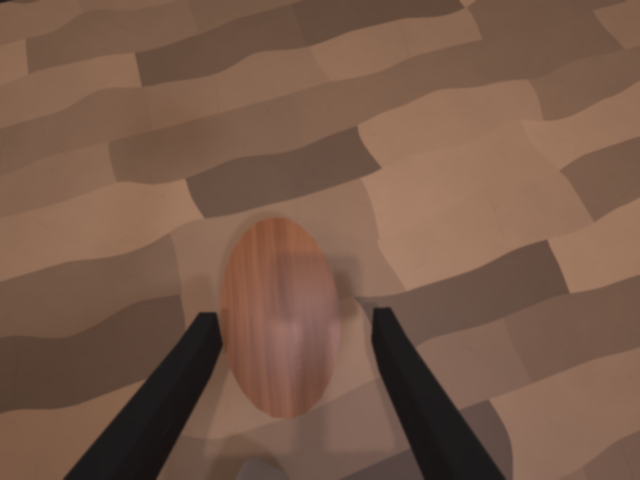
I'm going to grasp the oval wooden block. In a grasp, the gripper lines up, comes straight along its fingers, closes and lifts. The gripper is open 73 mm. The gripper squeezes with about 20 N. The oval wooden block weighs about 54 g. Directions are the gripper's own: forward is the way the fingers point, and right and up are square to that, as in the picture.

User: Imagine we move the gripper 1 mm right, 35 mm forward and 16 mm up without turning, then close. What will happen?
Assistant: A finger hits the oval wooden block on the way in.

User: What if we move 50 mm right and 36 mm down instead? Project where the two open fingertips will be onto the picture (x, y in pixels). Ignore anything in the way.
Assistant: [324, 379] and [459, 375]
